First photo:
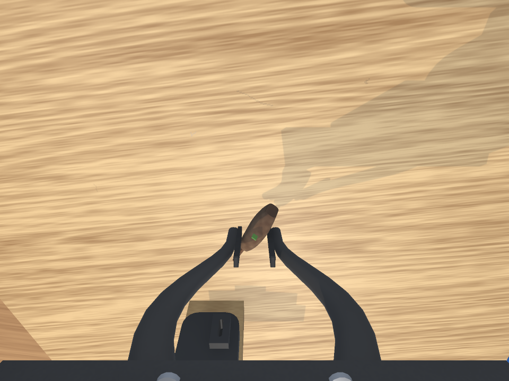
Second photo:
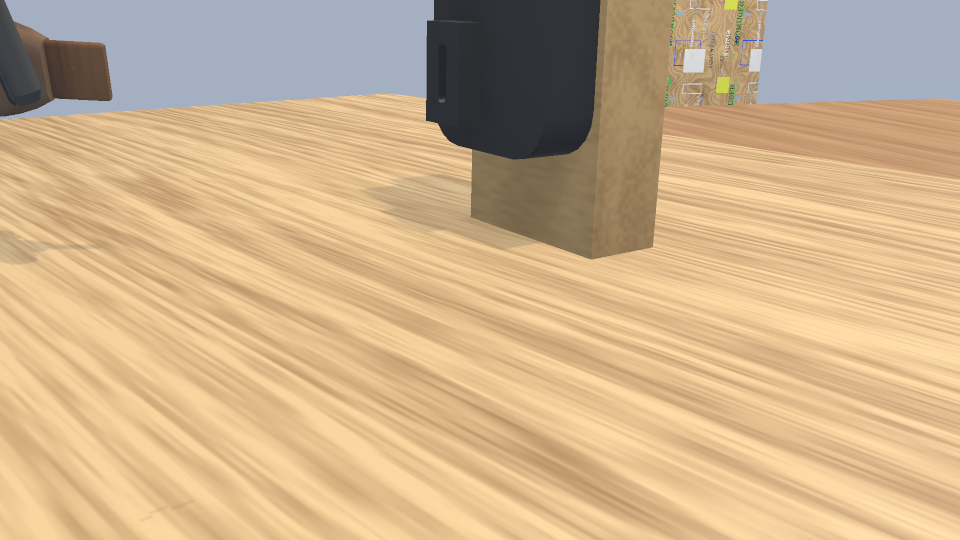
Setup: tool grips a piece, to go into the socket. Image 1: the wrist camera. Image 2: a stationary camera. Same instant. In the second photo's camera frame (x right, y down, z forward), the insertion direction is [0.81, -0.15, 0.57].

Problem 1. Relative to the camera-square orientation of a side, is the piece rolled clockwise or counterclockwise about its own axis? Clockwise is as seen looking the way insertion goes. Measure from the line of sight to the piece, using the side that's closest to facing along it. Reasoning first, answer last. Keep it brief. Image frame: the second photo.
Across its tip, its midline runs from (103, 45) to (111, 99)
Square to the camera, that would run from (107, 43) to (108, 101)
So it's rolled about 22° clockwise
So: clockwise
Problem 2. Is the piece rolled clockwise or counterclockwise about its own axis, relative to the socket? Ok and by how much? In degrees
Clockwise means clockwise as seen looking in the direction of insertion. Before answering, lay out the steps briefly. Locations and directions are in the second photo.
Across its tip, its midline runs from (103, 45) to (111, 99)
Matched to the socket, that would run from (106, 43) to (109, 101)
So it's rolled about 17° clockwise
So: clockwise, 17°
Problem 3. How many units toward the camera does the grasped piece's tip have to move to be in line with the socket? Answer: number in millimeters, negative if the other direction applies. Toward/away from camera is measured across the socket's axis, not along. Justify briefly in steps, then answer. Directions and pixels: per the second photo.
The second photo: tip at (107, 72), socket at (442, 73)
The first photo: tip at (236, 255), socket at (220, 327)
Let g be the gap along the axis, d the offset away from the second photo's camera, and s the offset downward in the second photo
s ≈ -2.3 mm
In the second photo it looks 63.5 mm out along the axis: 0.83 g + 0.56 d = 63.5
In the first photo it looks 12.9 mm across the axis (right is positive): 1.0 d + 0.09 s = 12.9
Solving: g = 67.7 mm, d = 13.1 mm
So: 13.1
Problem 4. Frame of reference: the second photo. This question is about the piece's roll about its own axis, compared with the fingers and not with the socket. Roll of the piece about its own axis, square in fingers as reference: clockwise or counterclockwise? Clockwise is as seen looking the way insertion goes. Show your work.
Across its tip, its midline runs from (103, 45) to (111, 99)
Square in the fingers, that would run from (106, 43) to (109, 101)
So it's rolled about 18° clockwise
So: clockwise
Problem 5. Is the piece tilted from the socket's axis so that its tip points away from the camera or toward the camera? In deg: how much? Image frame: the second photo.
toward, 31°
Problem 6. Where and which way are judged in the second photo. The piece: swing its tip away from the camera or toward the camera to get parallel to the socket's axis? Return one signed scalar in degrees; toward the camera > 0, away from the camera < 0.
-31
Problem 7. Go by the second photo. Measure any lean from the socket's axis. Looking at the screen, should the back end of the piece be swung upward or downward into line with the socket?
downward
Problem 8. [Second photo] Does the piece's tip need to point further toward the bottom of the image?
No
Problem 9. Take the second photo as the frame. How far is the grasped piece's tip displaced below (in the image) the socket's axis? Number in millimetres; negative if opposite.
-2.3
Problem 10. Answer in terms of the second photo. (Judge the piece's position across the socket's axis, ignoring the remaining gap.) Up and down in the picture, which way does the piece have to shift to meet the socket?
Down
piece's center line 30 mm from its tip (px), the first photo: (264, 220)
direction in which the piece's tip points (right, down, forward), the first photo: [-0.52, 0.72, 0.47]
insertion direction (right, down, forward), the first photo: [0.00, 0.86, 0.51]
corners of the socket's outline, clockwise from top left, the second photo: (438, 43), (446, 44), (445, 103), (437, 102)
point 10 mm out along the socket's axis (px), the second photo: (403, 75)
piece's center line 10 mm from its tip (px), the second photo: (52, 69)
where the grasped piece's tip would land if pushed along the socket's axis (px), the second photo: (410, 64)
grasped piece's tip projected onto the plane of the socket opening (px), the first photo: (239, 329)
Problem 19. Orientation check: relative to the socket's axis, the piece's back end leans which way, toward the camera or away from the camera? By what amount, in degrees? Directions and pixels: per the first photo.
toward, 7°
